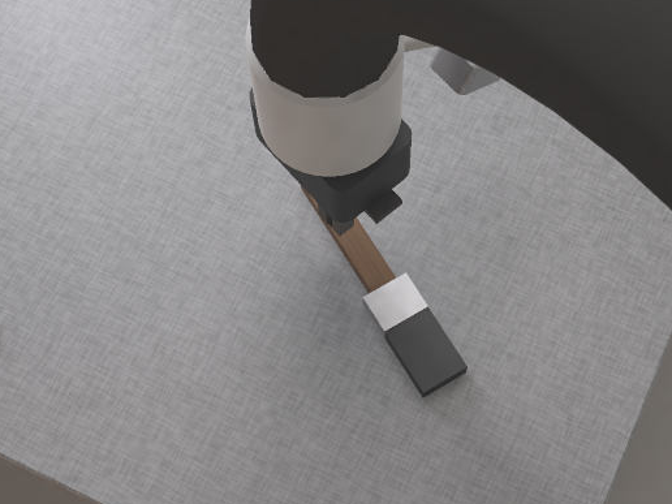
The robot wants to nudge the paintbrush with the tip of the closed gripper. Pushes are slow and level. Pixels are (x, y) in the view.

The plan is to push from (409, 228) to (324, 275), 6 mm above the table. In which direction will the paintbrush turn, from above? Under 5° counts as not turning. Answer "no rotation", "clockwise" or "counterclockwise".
counterclockwise
